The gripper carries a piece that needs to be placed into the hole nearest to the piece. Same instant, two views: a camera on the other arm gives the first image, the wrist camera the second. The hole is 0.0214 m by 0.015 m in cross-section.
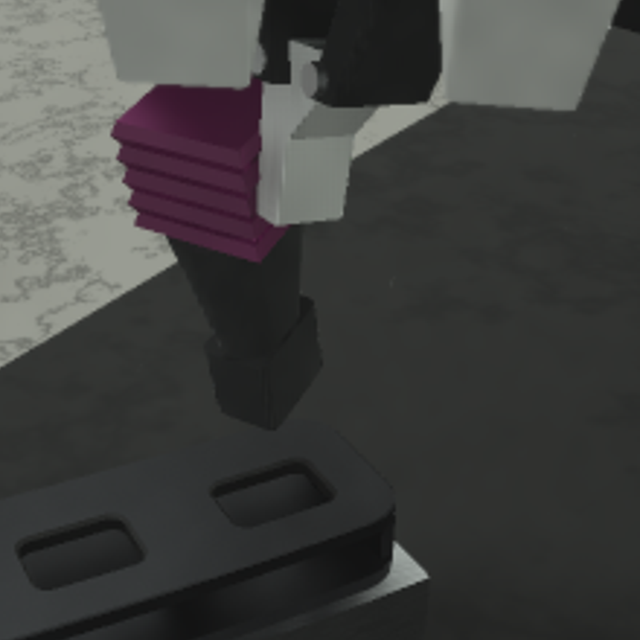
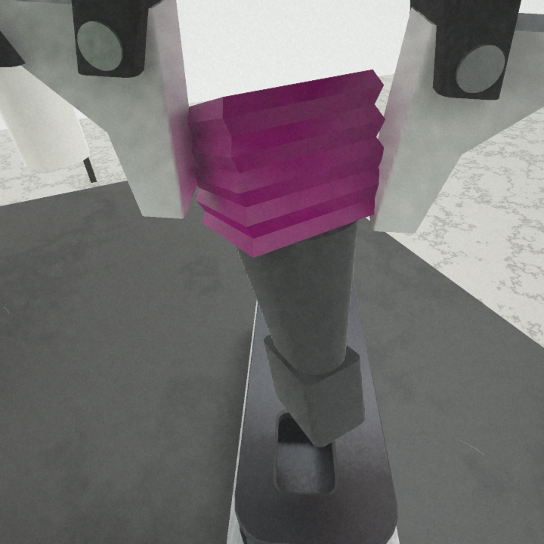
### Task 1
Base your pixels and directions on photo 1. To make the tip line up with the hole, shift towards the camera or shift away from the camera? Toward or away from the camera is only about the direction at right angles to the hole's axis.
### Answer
Towards
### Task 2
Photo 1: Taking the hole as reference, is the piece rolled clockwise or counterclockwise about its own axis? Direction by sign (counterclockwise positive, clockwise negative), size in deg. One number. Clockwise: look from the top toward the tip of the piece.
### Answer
31.2
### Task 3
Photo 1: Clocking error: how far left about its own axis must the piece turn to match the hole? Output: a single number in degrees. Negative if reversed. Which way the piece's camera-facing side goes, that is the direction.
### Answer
31.2
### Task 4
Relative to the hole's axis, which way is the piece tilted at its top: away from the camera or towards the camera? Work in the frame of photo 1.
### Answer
Towards
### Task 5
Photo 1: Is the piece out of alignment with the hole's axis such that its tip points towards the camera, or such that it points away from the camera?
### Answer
Away
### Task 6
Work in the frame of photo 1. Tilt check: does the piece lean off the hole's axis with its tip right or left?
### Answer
Right
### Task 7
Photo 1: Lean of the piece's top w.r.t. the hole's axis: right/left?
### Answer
Left
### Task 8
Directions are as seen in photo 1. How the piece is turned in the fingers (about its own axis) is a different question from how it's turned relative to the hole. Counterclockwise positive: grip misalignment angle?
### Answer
+29.0°
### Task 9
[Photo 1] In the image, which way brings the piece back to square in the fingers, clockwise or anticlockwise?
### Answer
clockwise
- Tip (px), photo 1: (271, 388)
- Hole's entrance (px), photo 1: (272, 491)
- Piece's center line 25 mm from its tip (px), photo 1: (253, 292)
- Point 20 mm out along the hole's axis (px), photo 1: (271, 407)
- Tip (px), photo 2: (318, 407)
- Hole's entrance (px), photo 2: (305, 448)
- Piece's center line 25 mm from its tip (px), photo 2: (303, 315)
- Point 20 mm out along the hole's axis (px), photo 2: (307, 407)
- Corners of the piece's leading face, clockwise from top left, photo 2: (276, 395), (318, 373), (366, 420), (317, 450)
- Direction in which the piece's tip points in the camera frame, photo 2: [0.18, 0.89, 0.42]
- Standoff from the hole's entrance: 22 mm
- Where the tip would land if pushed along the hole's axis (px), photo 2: (314, 453)
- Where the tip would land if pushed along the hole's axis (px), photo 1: (273, 483)
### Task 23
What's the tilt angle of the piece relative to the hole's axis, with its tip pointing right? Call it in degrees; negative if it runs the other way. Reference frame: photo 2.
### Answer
10.5
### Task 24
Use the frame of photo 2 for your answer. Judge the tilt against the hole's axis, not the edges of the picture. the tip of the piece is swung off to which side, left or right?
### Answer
right
